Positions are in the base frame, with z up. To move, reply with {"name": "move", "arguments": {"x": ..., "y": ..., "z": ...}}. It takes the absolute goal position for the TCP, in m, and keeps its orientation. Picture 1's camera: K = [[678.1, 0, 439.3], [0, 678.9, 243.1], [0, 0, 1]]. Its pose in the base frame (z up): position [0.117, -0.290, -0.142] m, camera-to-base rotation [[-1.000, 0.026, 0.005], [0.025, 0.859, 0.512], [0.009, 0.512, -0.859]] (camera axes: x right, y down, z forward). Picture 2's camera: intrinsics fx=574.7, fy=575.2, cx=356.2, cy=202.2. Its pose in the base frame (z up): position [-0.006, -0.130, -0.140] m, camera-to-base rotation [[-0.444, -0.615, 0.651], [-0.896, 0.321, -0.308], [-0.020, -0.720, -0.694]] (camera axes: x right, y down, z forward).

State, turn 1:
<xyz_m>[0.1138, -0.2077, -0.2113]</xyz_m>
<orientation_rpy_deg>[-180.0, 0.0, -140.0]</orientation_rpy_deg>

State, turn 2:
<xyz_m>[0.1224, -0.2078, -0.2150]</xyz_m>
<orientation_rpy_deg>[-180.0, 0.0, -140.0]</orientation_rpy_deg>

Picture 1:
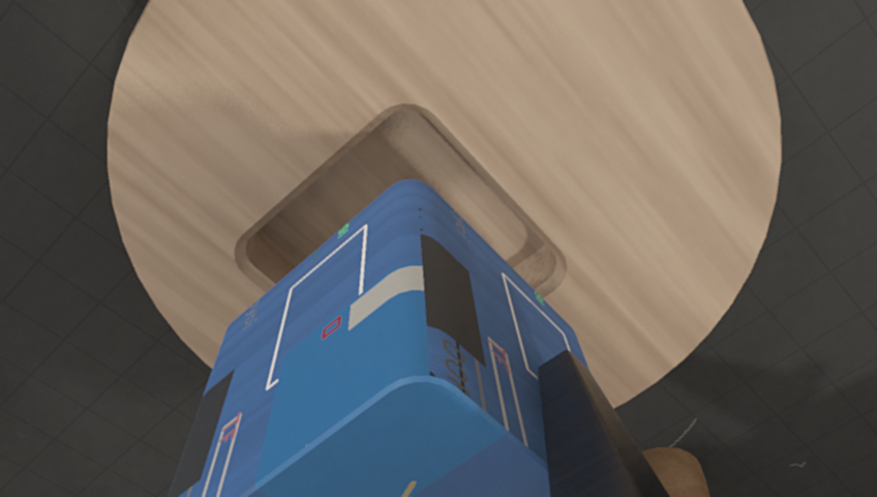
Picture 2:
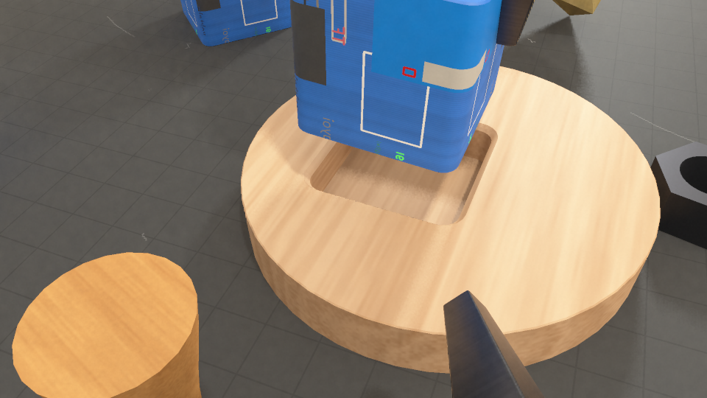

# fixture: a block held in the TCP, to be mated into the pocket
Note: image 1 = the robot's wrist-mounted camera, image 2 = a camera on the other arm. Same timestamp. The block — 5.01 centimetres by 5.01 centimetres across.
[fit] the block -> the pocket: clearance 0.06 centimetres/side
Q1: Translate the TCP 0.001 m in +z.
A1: {"name": "move", "arguments": {"x": 0.1224, "y": -0.2078, "z": -0.2140}}
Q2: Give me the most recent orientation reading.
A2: [-180.0, 0.0, -140.0]
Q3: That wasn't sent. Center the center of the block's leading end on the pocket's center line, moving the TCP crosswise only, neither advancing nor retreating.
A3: {"name": "move", "arguments": {"x": 0.1236, "y": -0.2108, "z": -0.2150}}
